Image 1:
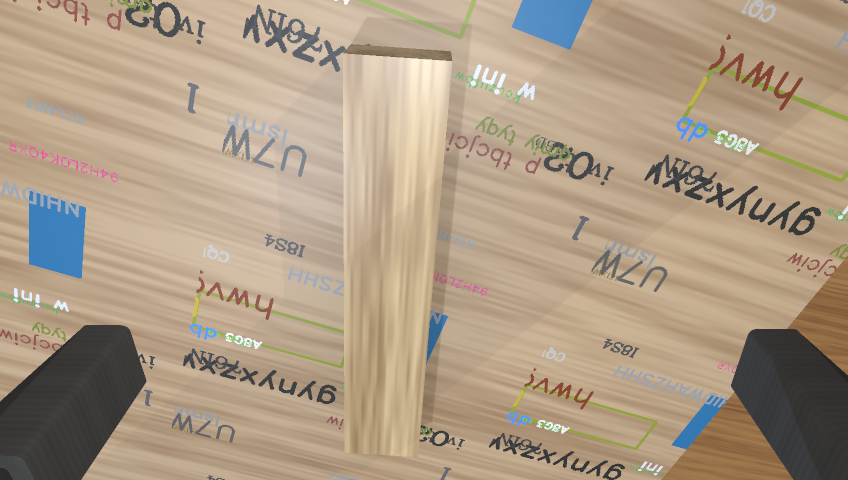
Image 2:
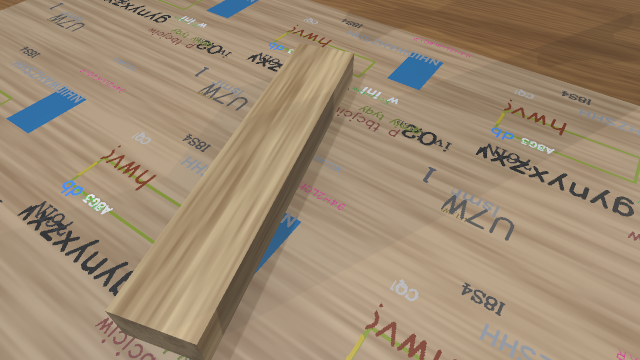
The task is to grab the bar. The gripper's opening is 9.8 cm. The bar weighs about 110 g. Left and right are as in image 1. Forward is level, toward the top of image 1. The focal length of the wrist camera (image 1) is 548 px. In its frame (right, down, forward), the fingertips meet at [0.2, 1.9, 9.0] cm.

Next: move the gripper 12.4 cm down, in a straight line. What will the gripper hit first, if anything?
Nothing

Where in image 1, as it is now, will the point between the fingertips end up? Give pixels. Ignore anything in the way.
[435, 131]

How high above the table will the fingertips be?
3.5 cm
